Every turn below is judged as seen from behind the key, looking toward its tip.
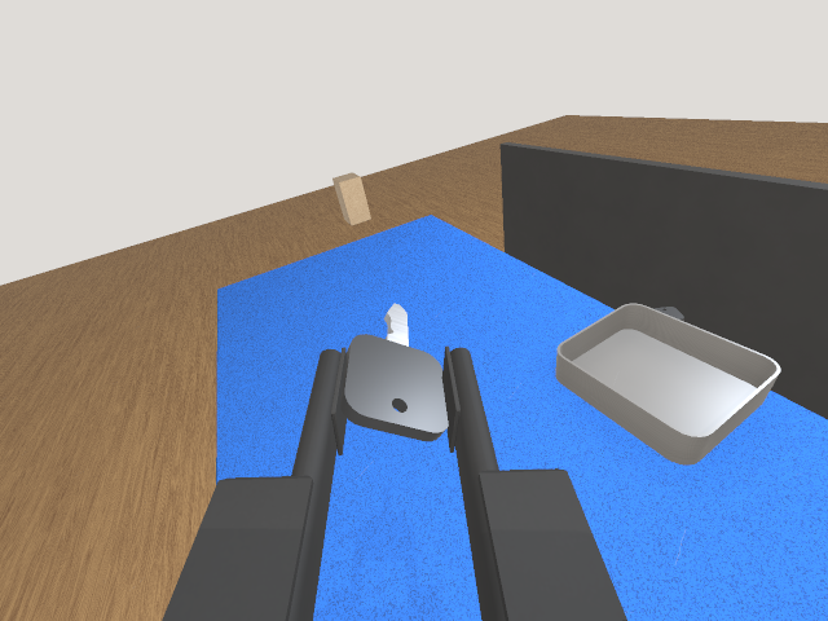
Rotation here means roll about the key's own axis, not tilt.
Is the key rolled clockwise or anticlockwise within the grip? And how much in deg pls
23.8° clockwise
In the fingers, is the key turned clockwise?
yes
